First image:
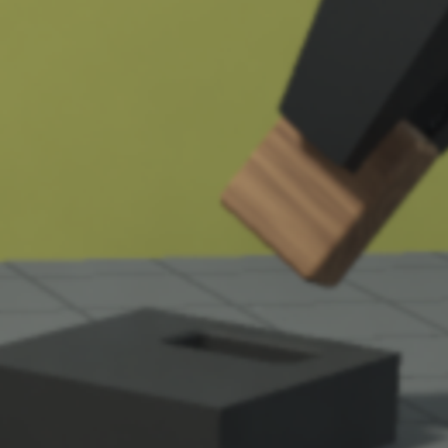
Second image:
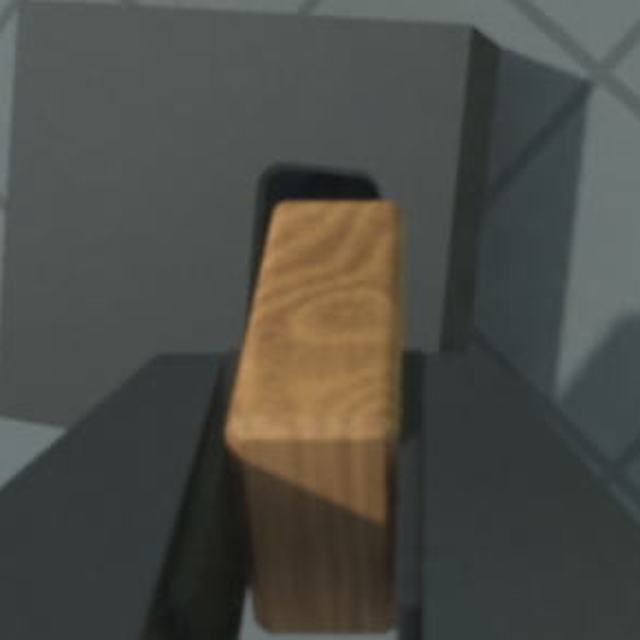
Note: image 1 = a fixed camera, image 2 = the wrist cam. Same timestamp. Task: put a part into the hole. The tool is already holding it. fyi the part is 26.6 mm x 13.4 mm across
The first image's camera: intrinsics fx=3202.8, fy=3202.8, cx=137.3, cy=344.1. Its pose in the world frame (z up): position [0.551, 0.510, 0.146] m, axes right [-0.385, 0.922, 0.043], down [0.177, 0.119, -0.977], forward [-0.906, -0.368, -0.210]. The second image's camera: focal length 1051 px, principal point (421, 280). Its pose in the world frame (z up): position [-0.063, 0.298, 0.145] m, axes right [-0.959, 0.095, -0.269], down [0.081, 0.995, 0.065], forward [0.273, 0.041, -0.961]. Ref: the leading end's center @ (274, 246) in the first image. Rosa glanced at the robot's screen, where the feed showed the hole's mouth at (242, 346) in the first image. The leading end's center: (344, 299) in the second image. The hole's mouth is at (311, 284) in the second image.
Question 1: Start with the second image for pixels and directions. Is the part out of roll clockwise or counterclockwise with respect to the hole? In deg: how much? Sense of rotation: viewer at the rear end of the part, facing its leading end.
1° counterclockwise
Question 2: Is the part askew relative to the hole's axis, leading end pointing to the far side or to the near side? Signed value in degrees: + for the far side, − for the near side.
+8
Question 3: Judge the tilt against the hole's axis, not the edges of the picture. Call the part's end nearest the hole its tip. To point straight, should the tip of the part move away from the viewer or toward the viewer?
toward
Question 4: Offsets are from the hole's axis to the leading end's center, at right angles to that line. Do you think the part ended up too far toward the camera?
Yes
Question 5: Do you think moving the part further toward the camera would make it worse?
Yes
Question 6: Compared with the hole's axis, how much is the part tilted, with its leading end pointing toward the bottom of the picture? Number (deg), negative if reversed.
-34
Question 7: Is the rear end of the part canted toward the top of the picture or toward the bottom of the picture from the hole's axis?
Down
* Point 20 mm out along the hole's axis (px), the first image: (248, 243)
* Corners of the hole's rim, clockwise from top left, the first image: (157, 341), (202, 329), (328, 351), (285, 364)
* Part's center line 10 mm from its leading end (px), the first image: (305, 205)
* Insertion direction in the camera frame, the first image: [-0.04, 0.98, 0.21]
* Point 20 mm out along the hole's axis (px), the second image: (244, 296)
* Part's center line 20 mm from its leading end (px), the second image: (331, 425)
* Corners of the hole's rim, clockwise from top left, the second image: (264, 166), (379, 178), (358, 402), (245, 384)
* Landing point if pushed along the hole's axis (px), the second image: (392, 288)
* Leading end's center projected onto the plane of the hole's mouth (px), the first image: (269, 337)
